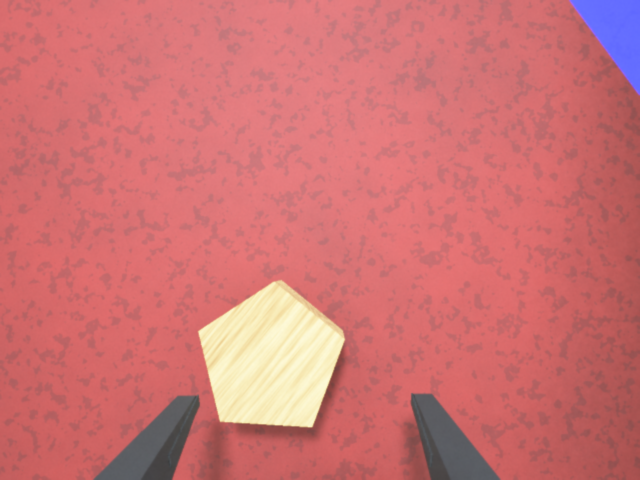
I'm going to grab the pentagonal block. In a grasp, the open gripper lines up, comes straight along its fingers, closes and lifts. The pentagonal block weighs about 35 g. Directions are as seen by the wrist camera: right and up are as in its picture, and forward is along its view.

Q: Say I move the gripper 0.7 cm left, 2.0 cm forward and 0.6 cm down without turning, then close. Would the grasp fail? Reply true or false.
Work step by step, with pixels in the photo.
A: Open fingertips: [197, 395] and [383, 394]
Their height above the table: 1.5 cm
Way in: clear.
The fingers overlap it by 1.1 cm from their tips.
Width at the pads: 4.2 cm
Once gripped, the pads press on it about 20° from head-on.
Weight: about 35 g
Center of mass: [273, 353]
The pads can hold that.
Answer: false
